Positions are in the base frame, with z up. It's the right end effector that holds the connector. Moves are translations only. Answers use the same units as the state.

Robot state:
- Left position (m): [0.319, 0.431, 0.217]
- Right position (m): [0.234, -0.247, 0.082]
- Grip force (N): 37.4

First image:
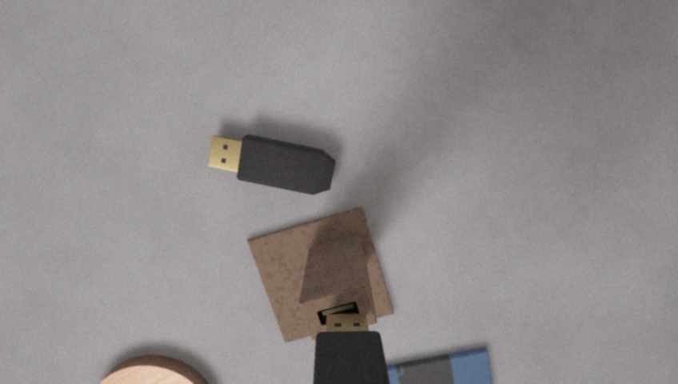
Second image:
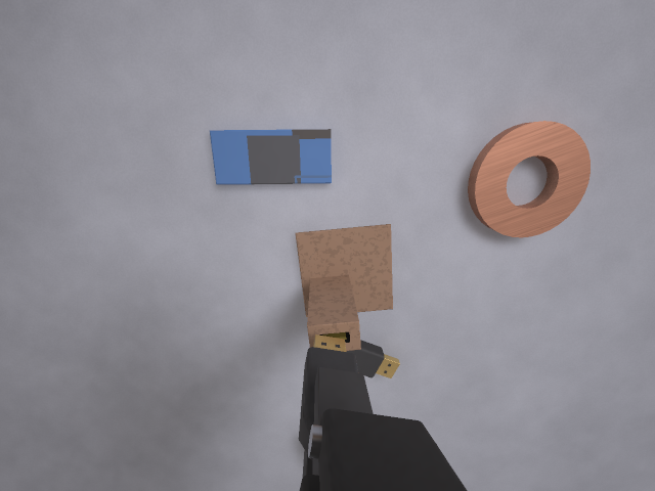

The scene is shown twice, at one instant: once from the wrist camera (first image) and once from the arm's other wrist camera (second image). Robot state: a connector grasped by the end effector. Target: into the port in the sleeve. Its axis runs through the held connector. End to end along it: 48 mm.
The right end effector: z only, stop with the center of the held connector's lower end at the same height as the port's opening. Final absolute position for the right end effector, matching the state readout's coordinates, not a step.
[0.234, -0.247, 0.079]

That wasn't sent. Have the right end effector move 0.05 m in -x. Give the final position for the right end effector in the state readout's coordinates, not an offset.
[0.184, -0.247, 0.082]
